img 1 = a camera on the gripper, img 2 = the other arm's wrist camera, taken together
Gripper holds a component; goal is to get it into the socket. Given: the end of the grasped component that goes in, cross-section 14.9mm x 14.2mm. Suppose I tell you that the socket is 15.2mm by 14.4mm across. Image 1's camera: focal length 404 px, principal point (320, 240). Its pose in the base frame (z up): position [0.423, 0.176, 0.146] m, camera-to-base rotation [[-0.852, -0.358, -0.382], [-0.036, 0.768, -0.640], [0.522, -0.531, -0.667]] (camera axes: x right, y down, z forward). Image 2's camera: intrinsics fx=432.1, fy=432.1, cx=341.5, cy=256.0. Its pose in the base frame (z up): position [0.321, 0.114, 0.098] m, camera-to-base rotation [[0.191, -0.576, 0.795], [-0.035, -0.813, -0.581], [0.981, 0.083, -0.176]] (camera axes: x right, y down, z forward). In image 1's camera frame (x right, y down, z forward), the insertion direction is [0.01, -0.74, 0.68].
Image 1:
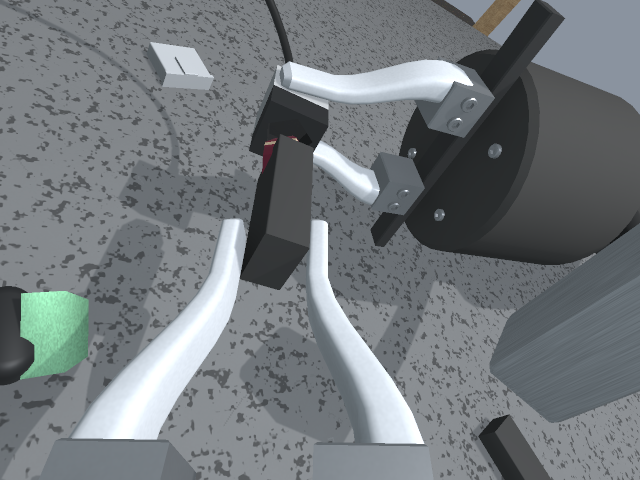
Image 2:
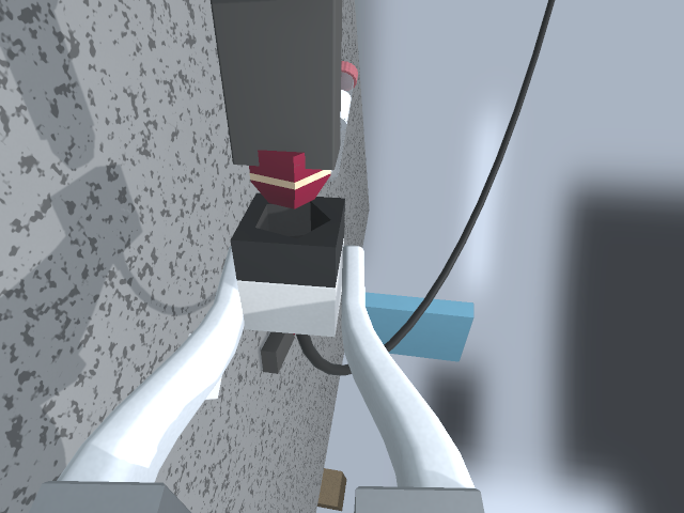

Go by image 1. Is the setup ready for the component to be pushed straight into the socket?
Yes. It's lined up and straight, so guide it straight in.
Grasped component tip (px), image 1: (286, 147)
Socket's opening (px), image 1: (287, 138)
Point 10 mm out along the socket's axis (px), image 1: (285, 157)
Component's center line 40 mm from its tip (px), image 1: (275, 242)
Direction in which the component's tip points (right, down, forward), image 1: [0.01, -0.74, 0.68]
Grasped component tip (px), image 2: (291, 197)
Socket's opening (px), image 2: (292, 217)
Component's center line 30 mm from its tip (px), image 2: (281, 27)
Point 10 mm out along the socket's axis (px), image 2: (289, 172)
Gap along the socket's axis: 4.6 mm
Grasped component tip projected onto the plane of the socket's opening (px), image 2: (292, 217)
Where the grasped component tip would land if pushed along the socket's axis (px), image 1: (287, 138)
